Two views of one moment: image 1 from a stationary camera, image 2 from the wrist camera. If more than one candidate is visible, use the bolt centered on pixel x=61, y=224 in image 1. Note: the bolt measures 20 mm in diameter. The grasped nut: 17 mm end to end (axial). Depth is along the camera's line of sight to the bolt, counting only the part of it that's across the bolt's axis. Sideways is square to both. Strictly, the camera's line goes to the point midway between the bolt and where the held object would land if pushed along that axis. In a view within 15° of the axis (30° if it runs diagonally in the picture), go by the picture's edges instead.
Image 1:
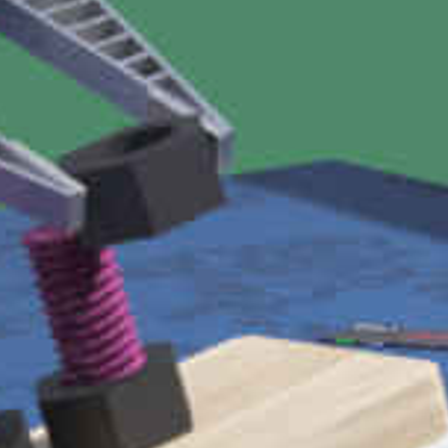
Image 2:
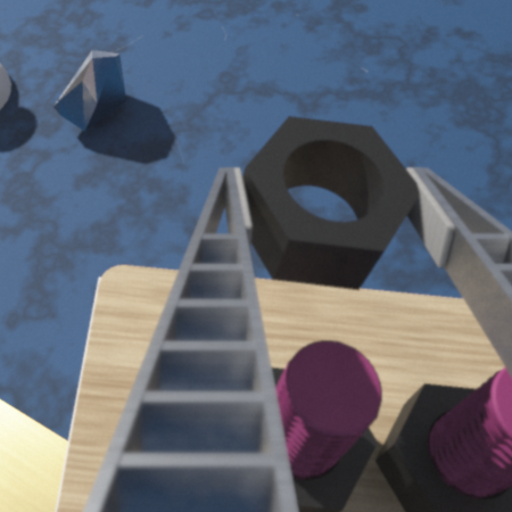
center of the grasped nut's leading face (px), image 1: (153, 217)
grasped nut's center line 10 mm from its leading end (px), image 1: (139, 173)
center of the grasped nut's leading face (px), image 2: (313, 223)
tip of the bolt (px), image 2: (334, 384)
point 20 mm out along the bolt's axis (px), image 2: (360, 345)
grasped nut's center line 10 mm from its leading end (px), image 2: (324, 198)
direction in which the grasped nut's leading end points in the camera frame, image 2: [-0.07, 0.57, 0.82]
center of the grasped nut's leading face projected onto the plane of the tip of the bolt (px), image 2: (311, 228)
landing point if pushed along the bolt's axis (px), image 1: (156, 226)

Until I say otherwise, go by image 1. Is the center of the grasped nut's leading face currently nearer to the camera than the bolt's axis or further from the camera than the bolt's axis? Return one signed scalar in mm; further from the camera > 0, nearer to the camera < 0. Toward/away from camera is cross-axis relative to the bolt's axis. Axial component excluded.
-30.7

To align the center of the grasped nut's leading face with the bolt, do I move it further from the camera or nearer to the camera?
further

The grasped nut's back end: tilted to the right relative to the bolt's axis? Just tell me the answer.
no

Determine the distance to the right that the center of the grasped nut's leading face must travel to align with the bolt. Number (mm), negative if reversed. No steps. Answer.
-19.9

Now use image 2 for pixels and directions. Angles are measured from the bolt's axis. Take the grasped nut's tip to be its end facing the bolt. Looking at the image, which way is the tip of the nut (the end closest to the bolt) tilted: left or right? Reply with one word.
left

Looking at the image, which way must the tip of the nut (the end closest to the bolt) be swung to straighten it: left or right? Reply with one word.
right
